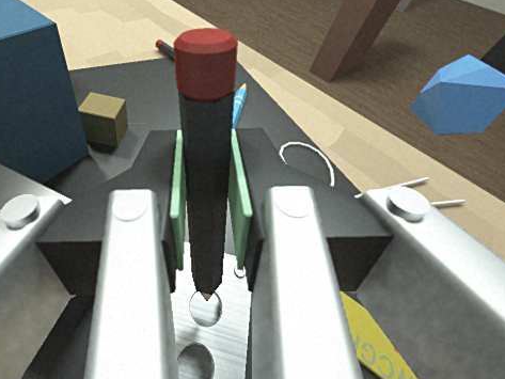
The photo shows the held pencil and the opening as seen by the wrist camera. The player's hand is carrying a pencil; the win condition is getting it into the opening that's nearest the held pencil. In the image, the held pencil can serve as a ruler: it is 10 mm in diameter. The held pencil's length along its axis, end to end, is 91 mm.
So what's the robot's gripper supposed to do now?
Tilt the pencil's tail end 8° to the right and 10° toward the bottom of the picture, pivoting on its bottom. Shift the pencil 1.2 mm to the right. Then push it straight in.
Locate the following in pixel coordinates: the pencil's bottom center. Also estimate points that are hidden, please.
(206, 299)
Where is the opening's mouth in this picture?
(206, 306)
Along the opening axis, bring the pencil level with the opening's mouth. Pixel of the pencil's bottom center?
(202, 306)
